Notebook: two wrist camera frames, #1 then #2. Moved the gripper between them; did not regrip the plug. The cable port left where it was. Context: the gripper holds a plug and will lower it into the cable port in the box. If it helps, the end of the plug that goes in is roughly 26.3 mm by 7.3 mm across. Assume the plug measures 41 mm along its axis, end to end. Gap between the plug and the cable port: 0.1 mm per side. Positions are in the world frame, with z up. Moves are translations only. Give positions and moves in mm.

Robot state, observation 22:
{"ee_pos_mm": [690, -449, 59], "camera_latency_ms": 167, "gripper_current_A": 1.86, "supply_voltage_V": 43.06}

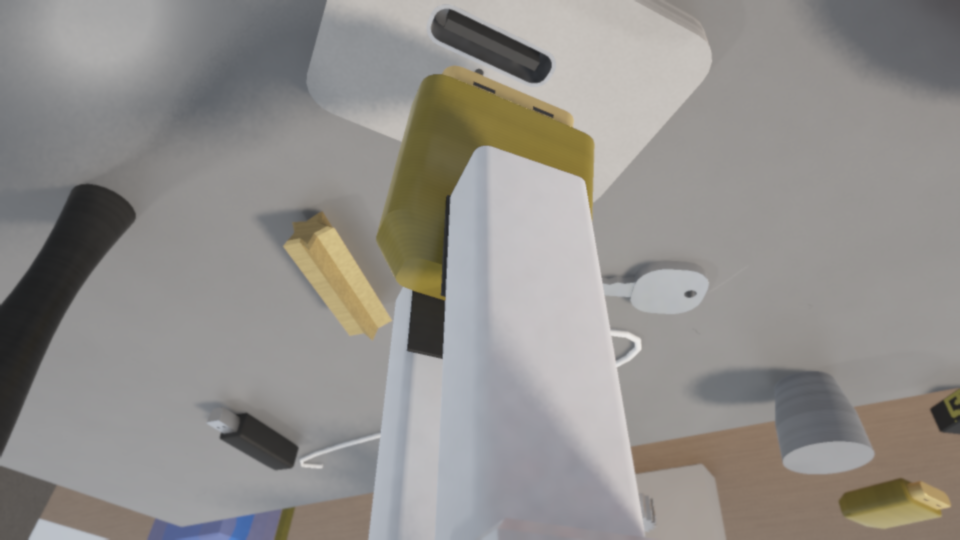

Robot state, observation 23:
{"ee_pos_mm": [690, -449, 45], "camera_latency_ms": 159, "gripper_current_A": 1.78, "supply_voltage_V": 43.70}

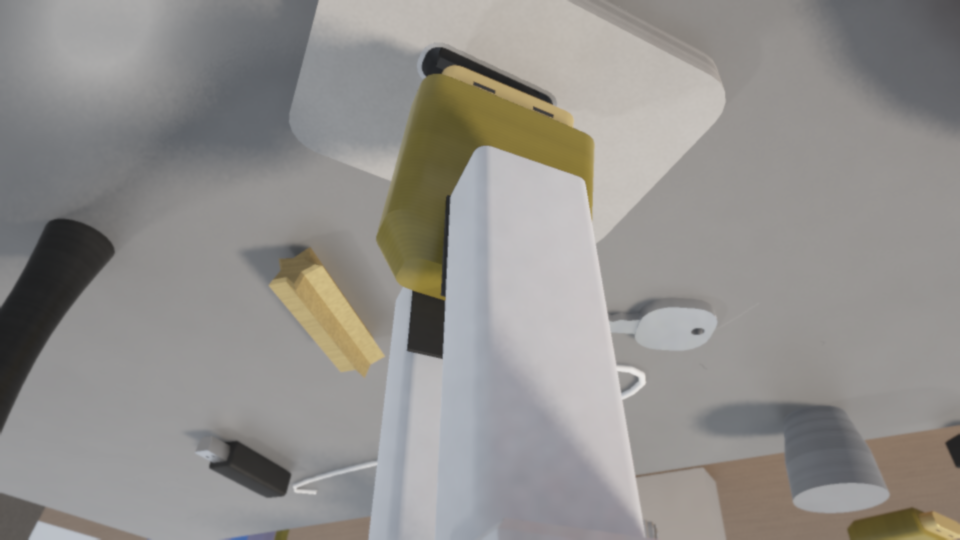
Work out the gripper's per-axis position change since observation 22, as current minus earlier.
[0, 0, -14]

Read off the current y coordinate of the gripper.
-449 mm

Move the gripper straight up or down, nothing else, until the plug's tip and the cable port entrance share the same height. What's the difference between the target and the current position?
[0, 0, -5]
